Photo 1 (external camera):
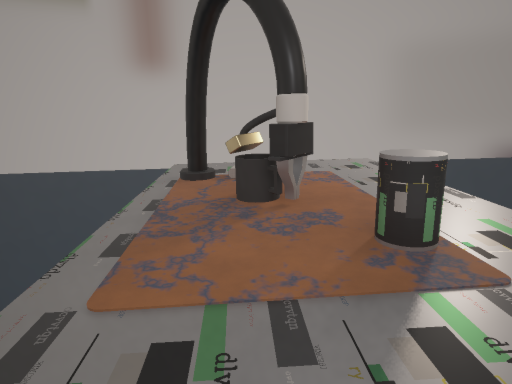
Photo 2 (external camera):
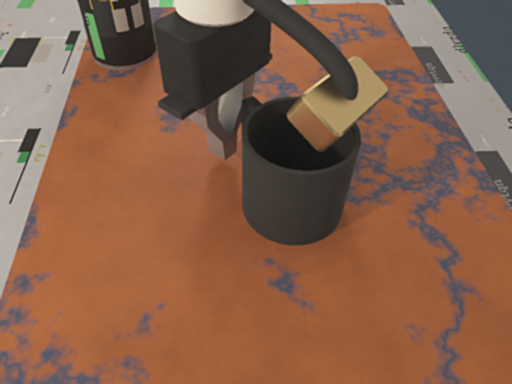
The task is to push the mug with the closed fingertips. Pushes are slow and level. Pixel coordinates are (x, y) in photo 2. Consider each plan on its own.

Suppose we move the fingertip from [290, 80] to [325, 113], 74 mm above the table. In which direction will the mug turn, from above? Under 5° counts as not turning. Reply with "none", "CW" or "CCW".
CW

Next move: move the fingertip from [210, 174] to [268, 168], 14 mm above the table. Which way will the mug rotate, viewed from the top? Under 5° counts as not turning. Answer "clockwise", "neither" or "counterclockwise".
clockwise

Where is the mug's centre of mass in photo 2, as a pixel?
[291, 173]

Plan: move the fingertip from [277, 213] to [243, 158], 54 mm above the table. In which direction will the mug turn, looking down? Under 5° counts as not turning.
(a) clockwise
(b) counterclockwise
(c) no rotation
a

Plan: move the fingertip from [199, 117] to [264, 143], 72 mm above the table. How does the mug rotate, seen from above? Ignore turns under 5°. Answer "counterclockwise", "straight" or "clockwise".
counterclockwise

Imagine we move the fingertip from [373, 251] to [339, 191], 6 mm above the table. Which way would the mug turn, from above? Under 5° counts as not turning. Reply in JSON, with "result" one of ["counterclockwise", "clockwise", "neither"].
{"result": "counterclockwise"}

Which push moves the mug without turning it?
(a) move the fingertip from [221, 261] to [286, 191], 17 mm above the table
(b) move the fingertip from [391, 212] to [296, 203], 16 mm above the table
(a)
